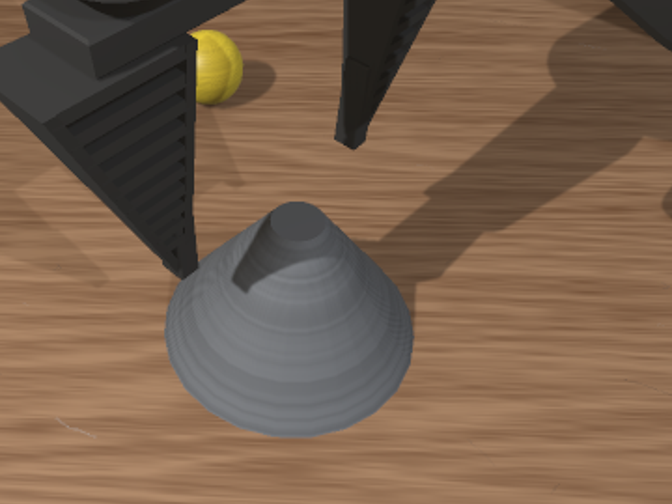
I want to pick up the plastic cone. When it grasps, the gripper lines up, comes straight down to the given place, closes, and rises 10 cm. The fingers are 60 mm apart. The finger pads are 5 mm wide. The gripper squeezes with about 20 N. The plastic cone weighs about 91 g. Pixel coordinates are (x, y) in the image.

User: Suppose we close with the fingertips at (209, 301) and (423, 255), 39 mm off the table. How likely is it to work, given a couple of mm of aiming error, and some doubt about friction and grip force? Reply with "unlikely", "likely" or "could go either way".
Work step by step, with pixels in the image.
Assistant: Way in: clear.
The fingers overlap it by 3 mm from their tips.
They meet a corner or a slope.
That's too steep for friction to hold.
Answer: unlikely
